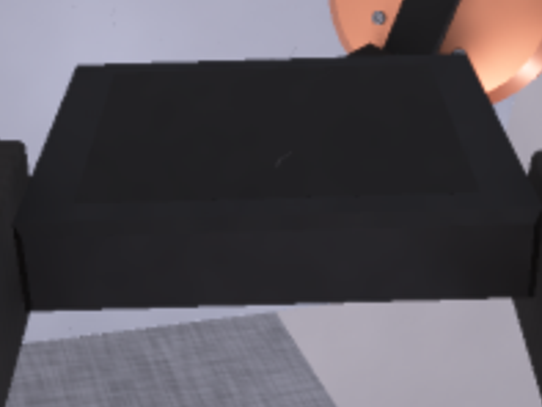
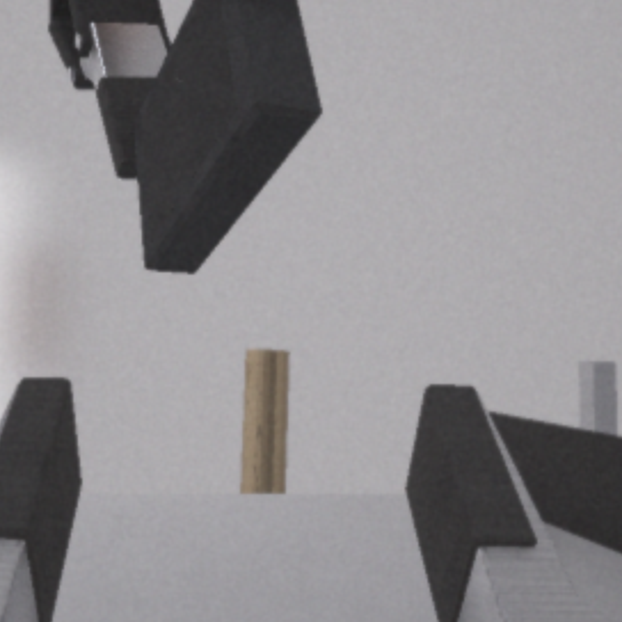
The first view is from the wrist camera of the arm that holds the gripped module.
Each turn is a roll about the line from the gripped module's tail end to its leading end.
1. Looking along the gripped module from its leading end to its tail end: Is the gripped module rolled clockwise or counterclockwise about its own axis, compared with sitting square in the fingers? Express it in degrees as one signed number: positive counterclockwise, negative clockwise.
-3
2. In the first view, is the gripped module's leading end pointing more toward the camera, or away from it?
Away
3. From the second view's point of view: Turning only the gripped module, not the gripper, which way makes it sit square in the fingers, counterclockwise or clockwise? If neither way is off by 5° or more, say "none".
none
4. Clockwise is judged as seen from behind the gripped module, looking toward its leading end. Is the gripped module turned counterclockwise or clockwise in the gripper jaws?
Counterclockwise
